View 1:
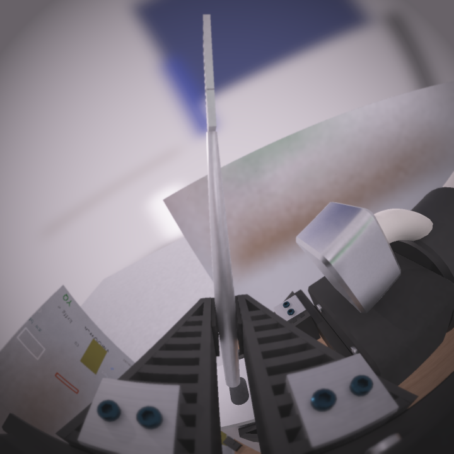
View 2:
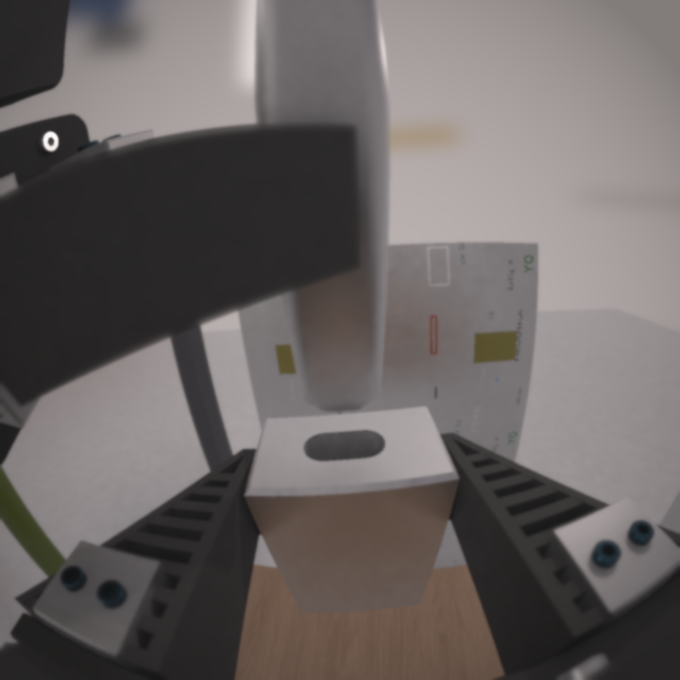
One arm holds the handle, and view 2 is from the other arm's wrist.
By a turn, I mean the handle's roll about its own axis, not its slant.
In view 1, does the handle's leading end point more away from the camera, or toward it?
Away
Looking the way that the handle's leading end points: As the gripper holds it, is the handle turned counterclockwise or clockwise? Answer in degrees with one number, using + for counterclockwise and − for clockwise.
2
